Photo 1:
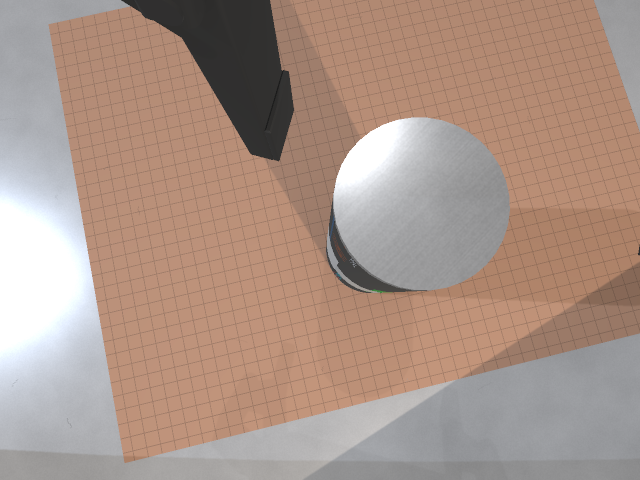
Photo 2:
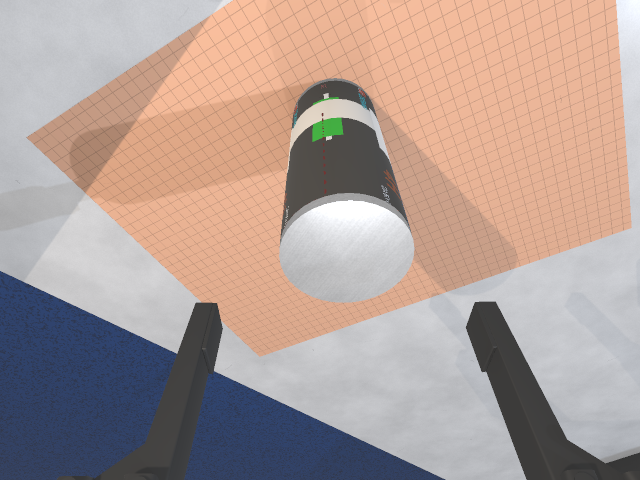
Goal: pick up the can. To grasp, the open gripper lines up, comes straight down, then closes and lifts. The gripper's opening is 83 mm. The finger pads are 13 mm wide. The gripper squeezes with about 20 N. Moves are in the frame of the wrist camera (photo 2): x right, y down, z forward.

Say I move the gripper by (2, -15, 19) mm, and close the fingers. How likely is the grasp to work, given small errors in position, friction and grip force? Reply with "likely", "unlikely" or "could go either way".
unlikely

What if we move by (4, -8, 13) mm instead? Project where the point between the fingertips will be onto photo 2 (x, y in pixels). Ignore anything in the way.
(353, 286)

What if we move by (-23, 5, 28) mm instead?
(283, 315)

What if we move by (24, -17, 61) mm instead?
(388, 256)

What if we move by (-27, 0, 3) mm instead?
(264, 313)
